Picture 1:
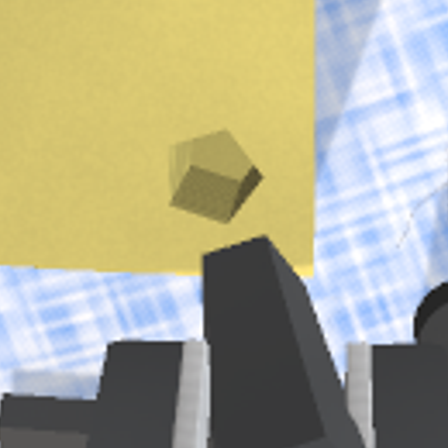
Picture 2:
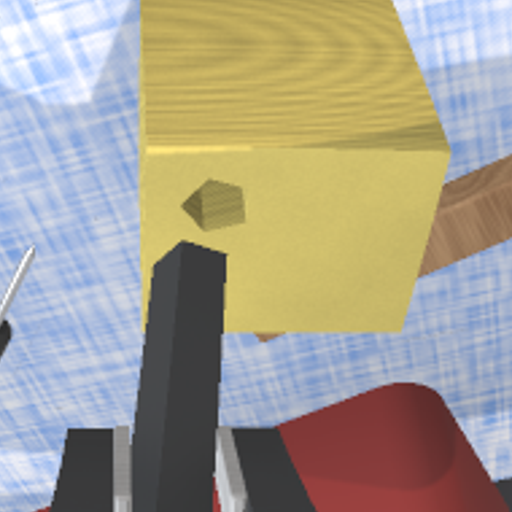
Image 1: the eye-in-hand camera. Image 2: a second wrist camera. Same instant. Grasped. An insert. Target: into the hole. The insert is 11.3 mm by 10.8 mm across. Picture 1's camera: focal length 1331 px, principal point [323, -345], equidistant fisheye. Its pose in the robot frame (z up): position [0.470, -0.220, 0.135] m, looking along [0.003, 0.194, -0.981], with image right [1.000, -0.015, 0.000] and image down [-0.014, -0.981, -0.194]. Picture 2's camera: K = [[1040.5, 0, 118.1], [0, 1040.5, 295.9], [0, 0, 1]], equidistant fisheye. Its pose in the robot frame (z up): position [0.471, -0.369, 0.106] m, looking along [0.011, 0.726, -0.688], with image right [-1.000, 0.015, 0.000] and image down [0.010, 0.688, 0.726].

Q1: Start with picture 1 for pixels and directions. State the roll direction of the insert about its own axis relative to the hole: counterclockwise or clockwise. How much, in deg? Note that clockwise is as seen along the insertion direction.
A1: 0 degrees
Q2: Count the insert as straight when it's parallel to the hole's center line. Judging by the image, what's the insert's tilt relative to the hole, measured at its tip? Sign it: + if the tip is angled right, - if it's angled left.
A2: -6°
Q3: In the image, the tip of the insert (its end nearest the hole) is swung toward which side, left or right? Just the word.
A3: left
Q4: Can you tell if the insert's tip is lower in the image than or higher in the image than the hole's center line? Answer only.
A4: lower
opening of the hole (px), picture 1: [210, 176]
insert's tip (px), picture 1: [248, 285]
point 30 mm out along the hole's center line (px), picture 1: [185, 234]
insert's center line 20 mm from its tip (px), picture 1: [260, 342]
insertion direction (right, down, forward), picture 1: [0.00, 0.19, 0.98]
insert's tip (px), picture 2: [193, 268]
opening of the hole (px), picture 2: [217, 206]
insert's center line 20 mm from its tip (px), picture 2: [184, 372]
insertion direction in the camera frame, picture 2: [0.00, -0.73, 0.69]
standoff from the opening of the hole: 22.4 mm
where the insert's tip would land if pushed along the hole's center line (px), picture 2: [186, 172]
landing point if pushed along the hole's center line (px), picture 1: [258, 236]
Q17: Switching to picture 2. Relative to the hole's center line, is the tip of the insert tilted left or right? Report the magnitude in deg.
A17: 6 degrees right
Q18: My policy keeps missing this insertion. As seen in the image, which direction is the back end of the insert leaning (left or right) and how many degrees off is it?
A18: Left, 6 degrees
